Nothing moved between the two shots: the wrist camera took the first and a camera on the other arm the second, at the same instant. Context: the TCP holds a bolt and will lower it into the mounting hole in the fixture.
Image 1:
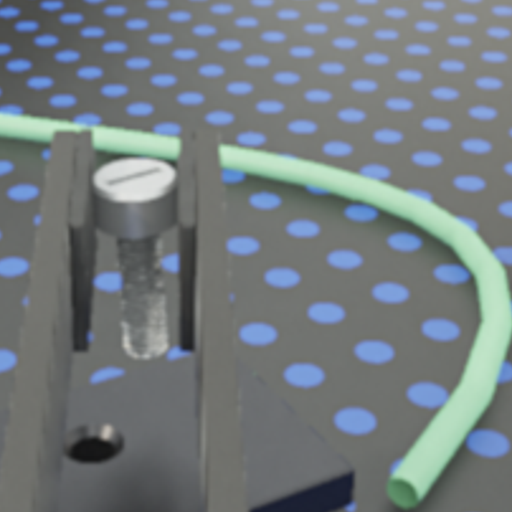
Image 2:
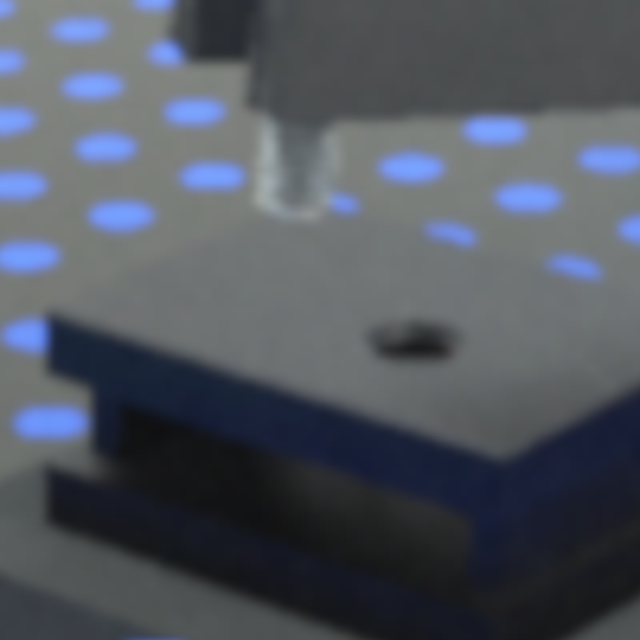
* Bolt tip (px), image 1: (146, 347)
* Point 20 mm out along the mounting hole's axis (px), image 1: (88, 314)
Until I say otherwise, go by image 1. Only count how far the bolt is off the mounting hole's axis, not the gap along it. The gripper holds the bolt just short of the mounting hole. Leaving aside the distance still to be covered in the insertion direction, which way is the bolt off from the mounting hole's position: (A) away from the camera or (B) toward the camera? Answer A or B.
A
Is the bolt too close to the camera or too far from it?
Too far
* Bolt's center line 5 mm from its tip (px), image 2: (298, 145)
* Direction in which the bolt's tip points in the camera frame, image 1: [0.06, 0.92, 0.38]
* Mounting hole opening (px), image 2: (415, 341)
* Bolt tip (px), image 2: (295, 204)
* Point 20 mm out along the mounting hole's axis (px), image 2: (428, 99)
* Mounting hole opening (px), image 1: (92, 443)
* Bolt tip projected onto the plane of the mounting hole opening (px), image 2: (291, 324)
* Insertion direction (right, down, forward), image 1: [0.01, 0.93, 0.38]
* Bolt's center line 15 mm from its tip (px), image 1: (139, 250)
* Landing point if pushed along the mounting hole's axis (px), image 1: (147, 409)
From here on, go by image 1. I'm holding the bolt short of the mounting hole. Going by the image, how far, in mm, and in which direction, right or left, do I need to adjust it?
7.6 mm, left
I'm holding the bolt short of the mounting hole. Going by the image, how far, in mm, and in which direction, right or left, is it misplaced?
7.6 mm, right
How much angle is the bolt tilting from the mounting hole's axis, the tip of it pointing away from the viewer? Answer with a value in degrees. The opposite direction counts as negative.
0
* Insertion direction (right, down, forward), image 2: [0.06, 0.86, 0.51]
